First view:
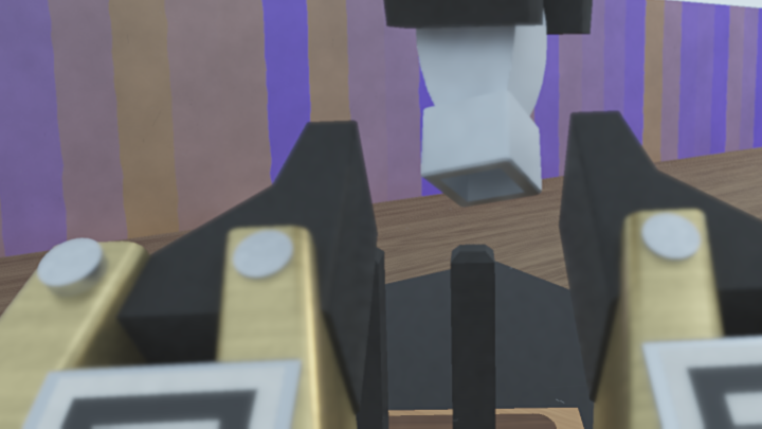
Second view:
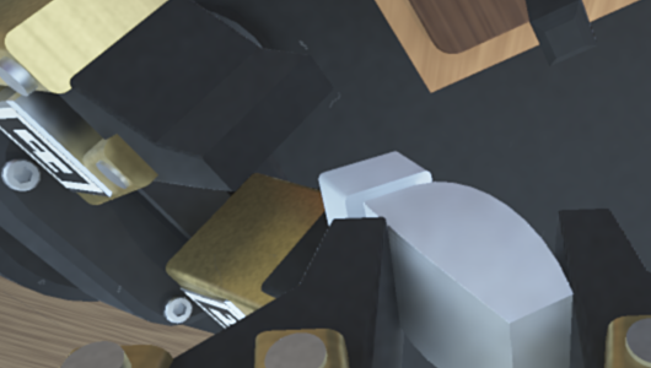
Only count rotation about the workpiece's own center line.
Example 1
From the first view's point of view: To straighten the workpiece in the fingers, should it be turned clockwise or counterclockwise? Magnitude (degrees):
counterclockwise, 4 deg

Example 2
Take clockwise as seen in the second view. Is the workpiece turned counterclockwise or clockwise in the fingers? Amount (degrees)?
counterclockwise, 4 deg

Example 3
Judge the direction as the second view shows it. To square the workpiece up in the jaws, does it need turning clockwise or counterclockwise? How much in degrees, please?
clockwise, 4 deg
